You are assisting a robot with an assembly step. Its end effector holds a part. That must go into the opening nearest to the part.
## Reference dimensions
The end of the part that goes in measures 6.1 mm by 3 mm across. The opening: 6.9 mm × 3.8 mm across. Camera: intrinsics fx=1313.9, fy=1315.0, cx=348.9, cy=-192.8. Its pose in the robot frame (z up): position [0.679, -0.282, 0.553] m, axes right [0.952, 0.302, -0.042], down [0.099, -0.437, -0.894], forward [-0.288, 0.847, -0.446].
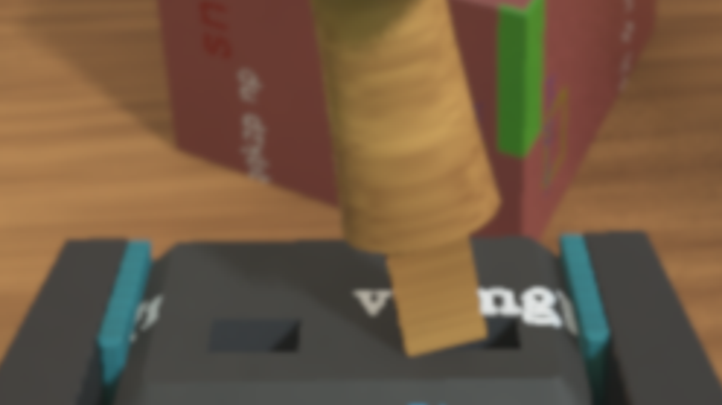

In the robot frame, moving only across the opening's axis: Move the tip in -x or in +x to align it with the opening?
+x

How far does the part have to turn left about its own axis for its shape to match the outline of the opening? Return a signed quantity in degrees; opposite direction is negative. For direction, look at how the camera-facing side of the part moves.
9

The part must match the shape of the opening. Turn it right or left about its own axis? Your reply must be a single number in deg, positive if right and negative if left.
-9

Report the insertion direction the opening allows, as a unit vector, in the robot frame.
[0.04, -0.17, -0.99]

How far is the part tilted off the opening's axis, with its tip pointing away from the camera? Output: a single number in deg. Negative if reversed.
4

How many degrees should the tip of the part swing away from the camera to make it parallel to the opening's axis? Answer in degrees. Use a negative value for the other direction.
-4

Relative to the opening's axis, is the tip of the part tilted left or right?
right

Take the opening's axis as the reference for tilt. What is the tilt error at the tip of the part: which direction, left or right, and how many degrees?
Right, 9°

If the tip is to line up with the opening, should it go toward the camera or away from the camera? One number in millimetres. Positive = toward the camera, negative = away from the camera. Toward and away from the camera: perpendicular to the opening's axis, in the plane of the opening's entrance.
-1.0

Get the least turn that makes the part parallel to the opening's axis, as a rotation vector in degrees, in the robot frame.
[-5, 7, -1]

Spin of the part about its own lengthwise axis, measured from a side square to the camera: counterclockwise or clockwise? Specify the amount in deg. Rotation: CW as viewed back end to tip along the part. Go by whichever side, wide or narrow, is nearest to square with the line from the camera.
counterclockwise, 4°
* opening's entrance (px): [473, 332]
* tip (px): [443, 333]
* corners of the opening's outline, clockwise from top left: [427, 317], [516, 315], [521, 349], [429, 350]
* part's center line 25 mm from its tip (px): [387, 48]
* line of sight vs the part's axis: 49°
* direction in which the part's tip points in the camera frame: [0.18, 0.93, 0.33]
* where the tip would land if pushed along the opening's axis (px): [443, 340]
